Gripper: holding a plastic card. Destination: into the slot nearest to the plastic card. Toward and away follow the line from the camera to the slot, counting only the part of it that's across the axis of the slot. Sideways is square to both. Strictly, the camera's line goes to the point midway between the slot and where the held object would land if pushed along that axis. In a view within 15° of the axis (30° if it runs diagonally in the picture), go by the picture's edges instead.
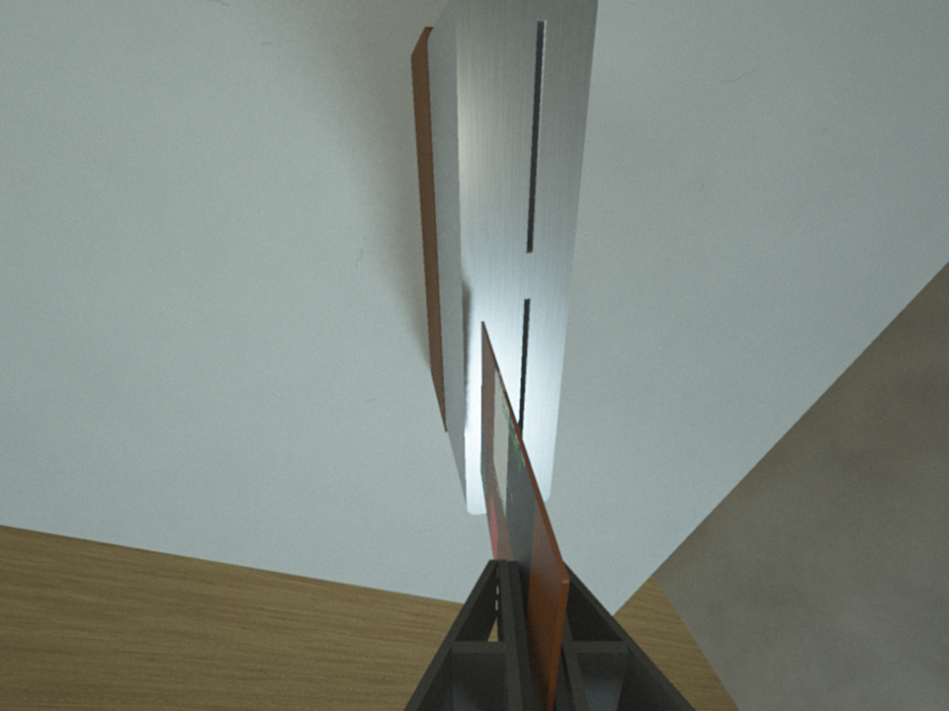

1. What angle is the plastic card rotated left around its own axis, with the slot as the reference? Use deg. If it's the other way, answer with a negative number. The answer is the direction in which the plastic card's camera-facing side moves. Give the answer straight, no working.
-1
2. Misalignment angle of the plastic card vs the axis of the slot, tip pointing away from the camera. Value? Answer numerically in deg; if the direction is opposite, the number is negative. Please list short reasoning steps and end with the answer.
If it were straight, the plastic card would be seen about 36° from end-on
It's seen about 30° from end-on
Its rear end leans 36 - 30 = 6° toward the camera, so its tip points away from the camera
Answer: 6
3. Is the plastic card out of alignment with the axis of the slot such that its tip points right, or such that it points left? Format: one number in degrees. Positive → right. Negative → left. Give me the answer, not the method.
5
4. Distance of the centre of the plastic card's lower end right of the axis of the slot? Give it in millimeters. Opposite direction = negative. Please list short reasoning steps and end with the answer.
Tip at (481, 401), slot at (523, 375)
Gap along the axis ≈ 10.0 mm
Pushed straight in, it lands at (475, 385)
Its miss has a component of 47.5 px left
Scale that way ≈ 2.95 px/mm
Offset = 47.5 / 2.95 = 16.1 mm
Answer: -16.1
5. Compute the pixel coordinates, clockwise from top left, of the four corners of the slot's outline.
(524, 301), (530, 300), (522, 438), (517, 438)
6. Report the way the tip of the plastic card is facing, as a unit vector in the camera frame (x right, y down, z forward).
[-0.09, -0.40, 0.91]
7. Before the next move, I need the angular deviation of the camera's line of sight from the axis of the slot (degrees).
35°
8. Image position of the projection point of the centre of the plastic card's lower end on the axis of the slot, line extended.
(533, 390)
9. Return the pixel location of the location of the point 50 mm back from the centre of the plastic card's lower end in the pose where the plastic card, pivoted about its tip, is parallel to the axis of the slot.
(534, 528)
